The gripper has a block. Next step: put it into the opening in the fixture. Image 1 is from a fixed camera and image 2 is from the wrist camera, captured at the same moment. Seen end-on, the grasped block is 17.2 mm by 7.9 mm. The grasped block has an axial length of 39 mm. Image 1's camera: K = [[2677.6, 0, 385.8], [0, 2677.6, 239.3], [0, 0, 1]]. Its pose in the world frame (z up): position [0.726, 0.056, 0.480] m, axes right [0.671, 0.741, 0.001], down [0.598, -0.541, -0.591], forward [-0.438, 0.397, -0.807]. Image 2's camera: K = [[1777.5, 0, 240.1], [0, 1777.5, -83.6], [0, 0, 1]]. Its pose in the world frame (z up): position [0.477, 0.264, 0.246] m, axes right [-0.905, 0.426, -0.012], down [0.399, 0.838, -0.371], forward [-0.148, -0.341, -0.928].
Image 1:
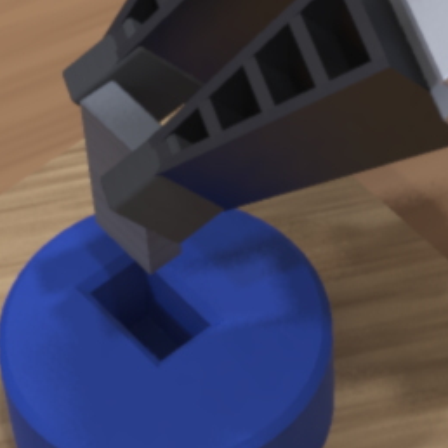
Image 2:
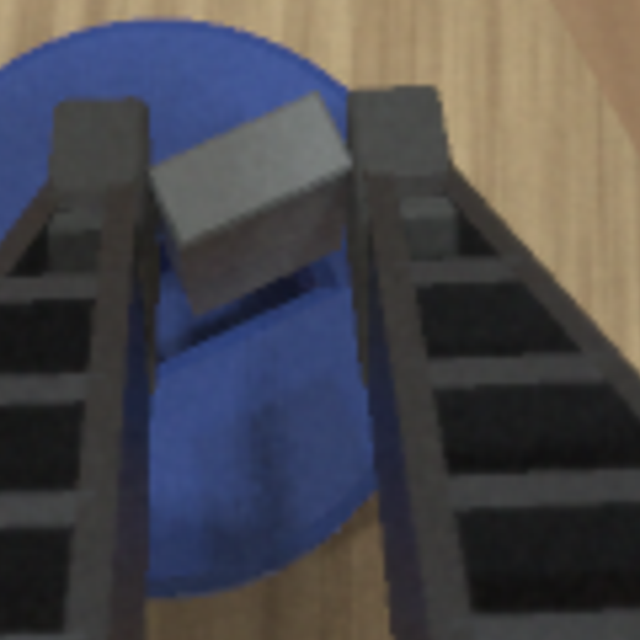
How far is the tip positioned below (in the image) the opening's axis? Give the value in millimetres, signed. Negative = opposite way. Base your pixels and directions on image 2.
0.2
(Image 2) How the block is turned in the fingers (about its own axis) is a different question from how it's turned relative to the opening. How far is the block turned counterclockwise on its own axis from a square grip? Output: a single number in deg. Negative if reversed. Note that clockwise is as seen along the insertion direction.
23
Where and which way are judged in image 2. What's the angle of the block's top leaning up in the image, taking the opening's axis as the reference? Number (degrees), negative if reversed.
0
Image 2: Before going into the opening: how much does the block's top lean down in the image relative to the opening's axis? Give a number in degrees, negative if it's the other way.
0
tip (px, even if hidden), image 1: (138, 239)
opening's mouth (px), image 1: (149, 303)
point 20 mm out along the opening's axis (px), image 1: (142, 244)
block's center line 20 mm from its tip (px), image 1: (131, 177)
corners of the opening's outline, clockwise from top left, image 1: (88, 287), (139, 251), (211, 319), (159, 356)
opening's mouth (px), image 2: (207, 273)
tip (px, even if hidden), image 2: (253, 250)
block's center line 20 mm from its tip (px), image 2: (251, 212)
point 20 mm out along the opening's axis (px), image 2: (201, 238)
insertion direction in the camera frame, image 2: [0.01, 0.37, 0.93]
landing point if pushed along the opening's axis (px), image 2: (253, 275)
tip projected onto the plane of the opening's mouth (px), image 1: (144, 282)
